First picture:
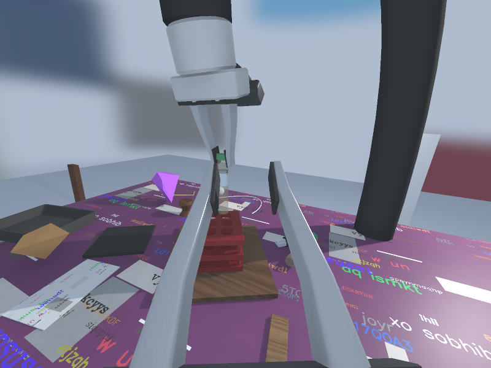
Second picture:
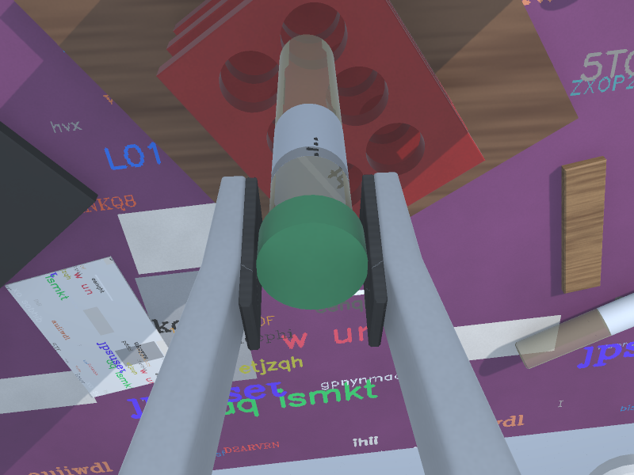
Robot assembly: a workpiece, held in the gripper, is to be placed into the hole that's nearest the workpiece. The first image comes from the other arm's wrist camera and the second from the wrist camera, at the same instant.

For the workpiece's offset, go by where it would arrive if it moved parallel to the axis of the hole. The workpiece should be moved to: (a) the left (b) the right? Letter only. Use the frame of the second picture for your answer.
b
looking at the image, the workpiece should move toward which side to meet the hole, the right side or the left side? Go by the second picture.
the right side
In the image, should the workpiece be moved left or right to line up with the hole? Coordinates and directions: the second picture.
Right
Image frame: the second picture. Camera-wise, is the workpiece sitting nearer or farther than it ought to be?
farther
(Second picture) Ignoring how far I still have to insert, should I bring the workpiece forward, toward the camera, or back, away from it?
I should bring it forward.
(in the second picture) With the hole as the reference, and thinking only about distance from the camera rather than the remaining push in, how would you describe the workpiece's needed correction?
Closer to the camera
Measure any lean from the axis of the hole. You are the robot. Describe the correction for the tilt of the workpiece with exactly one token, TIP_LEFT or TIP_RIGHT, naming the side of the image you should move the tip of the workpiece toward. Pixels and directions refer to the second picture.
TIP_LEFT
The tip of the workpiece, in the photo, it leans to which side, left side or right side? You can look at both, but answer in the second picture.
right
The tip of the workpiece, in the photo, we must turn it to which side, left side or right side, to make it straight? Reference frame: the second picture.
left
